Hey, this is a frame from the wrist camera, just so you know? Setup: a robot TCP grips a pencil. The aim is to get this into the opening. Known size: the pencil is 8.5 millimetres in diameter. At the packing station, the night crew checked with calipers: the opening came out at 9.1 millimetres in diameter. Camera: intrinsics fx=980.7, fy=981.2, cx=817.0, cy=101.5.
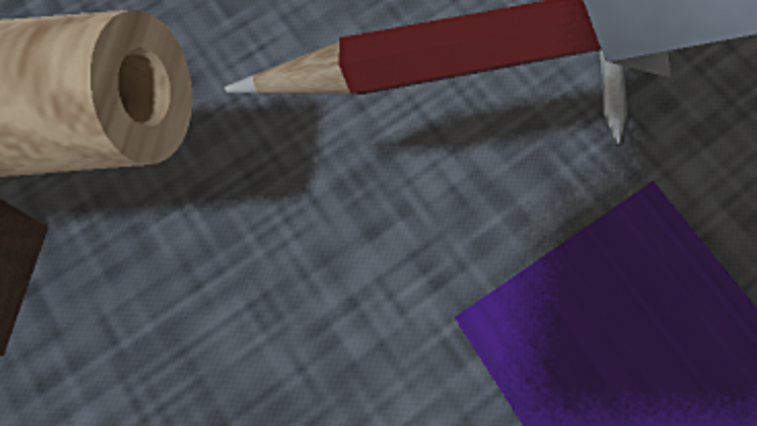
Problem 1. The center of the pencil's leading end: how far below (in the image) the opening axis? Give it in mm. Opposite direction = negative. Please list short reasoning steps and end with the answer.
Leading end at (227, 89), opening at (145, 87)
Gap along the axis ≈ 11.1 mm
Pushed straight in, it lands at (140, 96)
Its miss has a component of 8.7 px toward the bottom of the picture
Scale that way ≈ 7.71 px/mm
Offset = 8.7 / 7.71 = 1.1 mm
Answer: 1.1
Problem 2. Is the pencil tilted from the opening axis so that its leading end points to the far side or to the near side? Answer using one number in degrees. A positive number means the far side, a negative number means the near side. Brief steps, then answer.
Leading end at (227, 89)
30 mm back along its center line: (460, 46)
If it were straight, that would be at (459, 70)
The difference has a component of 4.8 px to the far side
At about 2.47 px/mm, that's 4.8 / 2.47 = 1.9 mm
Its rear end leans asin(1.9 / 30) = 4° that way, so its leading end points to the near side
Answer: -4
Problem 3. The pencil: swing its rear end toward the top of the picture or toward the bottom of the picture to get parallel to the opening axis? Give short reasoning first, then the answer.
Leading end at (227, 89)
30 mm back along its center line: (460, 46)
If it were straight, that would be at (459, 70)
The difference has a component of 24.0 px toward the top of the picture
At about 7.61 px/mm, that's 24.0 / 7.61 = 3.2 mm
Its rear end leans asin(3.2 / 30) = 6° that way, so its leading end points toward the bottom of the picture
Answer: down
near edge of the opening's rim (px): (122, 89)
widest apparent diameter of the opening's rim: 69 px
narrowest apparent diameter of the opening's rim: 45 px
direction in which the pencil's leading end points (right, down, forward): [-0.98, 0.19, -0.09]
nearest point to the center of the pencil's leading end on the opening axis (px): (231, 80)
